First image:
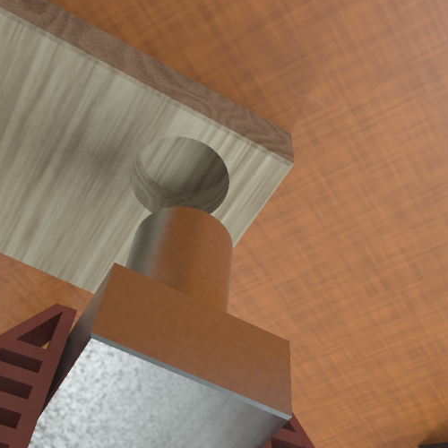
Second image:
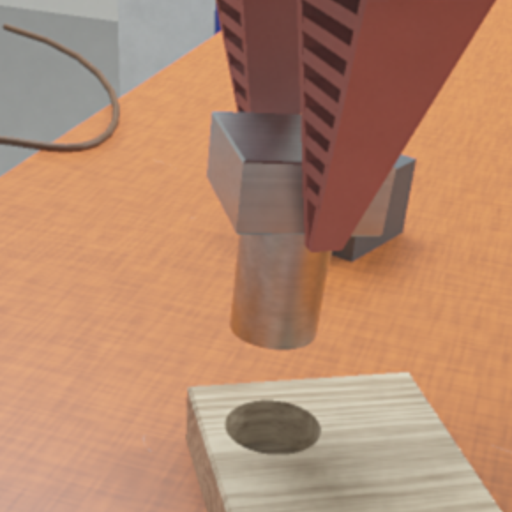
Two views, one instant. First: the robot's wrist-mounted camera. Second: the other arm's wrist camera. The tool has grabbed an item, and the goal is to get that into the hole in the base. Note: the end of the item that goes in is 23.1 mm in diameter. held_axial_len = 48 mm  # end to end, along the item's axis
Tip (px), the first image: [183, 246]
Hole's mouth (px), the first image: [179, 180]
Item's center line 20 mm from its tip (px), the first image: [170, 311]
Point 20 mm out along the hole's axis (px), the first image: [170, 223]
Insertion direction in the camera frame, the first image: [0.01, -0.44, 0.90]
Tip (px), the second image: [273, 328]
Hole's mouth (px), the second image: [272, 426]
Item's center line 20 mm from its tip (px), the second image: [283, 255]
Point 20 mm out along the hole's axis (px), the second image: [279, 363]
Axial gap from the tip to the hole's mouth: 28.4 mm
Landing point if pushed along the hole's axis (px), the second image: [264, 419]
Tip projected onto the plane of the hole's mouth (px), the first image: [194, 182]
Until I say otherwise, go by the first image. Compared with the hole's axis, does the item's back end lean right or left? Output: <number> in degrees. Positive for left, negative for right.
+1
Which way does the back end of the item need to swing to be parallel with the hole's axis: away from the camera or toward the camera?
Toward
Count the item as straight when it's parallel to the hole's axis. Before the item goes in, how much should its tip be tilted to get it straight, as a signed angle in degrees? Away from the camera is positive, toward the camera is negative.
+3°
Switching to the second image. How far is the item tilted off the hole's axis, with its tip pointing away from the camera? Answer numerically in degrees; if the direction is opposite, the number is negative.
-1
